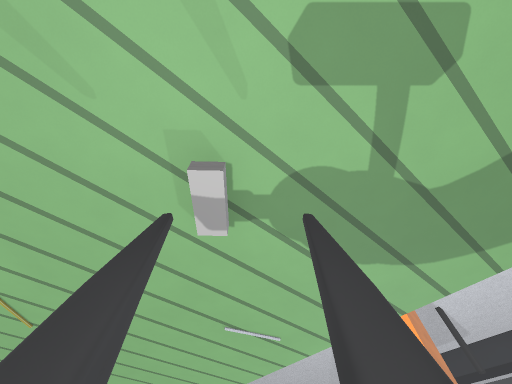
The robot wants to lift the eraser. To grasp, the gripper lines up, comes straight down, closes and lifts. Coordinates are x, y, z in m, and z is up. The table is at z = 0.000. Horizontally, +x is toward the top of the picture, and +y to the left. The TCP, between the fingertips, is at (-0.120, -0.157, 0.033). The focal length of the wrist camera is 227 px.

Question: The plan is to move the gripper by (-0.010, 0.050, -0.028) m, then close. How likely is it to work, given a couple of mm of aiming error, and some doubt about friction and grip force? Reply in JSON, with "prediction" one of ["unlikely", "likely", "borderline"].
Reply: {"prediction": "unlikely"}

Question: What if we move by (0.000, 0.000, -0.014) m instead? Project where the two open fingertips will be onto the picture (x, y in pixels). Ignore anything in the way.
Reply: (179, 201) and (298, 201)

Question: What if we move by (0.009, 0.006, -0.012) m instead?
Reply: (166, 190) and (291, 191)

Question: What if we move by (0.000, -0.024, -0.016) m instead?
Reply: (219, 199) and (337, 200)

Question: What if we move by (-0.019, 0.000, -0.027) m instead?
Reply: (189, 211) and (293, 211)

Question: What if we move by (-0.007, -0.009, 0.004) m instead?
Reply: (189, 231) and (318, 231)
